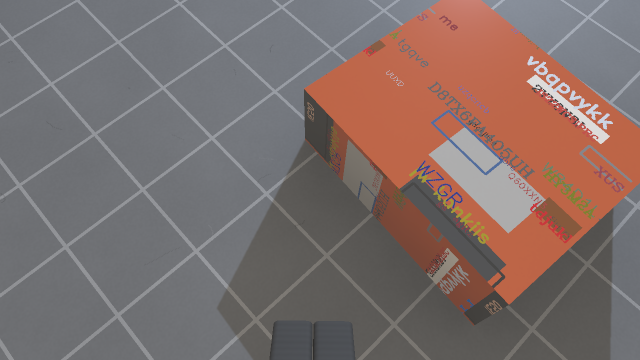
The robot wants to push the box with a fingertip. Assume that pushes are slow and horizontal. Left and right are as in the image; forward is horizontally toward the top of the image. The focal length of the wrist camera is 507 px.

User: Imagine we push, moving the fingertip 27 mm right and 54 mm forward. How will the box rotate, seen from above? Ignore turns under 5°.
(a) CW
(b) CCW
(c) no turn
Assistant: a
